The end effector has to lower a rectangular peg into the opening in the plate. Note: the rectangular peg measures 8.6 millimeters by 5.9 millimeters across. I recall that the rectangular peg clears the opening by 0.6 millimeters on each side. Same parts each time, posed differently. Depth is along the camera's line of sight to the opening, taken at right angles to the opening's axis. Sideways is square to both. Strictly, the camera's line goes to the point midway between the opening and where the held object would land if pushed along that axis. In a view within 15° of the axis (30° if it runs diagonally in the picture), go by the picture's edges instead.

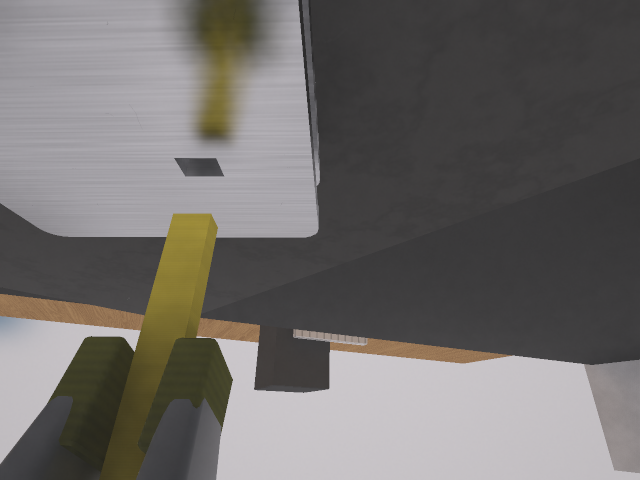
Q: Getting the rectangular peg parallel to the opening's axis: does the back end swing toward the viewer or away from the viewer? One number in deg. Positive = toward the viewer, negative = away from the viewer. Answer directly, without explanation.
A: -4
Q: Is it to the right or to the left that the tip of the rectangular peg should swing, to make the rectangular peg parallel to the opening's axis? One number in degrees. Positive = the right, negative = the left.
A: -2
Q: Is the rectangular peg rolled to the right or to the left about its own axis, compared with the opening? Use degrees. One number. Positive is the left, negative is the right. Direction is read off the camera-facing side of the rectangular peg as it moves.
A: -1
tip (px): [196, 220]

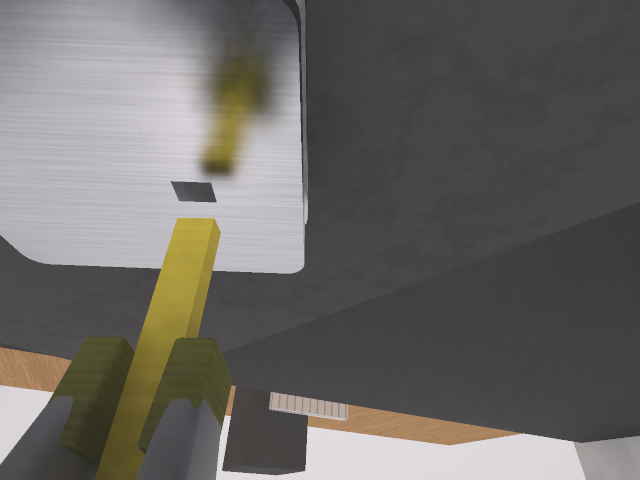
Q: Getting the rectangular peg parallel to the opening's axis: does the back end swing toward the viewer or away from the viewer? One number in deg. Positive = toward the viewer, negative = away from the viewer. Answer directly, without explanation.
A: 2
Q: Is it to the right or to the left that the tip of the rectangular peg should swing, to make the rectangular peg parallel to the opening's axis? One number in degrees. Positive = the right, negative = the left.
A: 1
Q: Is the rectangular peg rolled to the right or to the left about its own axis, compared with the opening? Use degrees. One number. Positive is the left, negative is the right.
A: 3
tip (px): [199, 225]

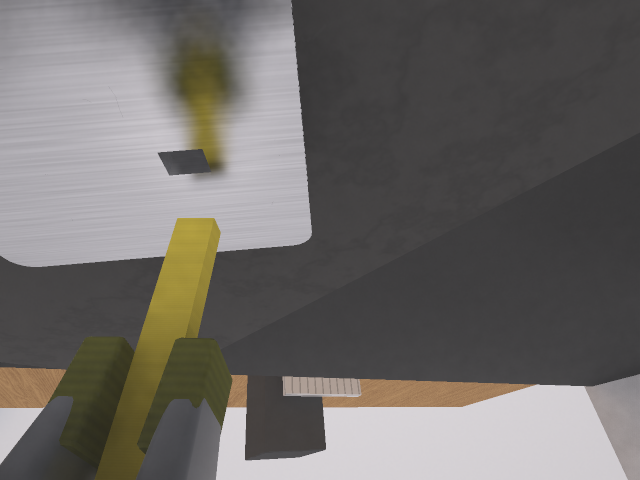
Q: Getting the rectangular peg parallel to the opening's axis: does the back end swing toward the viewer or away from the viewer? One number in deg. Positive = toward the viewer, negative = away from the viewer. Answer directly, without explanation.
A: 2
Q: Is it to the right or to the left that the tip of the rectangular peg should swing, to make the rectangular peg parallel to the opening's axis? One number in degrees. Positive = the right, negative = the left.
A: -6
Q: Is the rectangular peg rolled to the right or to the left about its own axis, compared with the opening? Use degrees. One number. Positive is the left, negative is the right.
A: 0
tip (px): [199, 225]
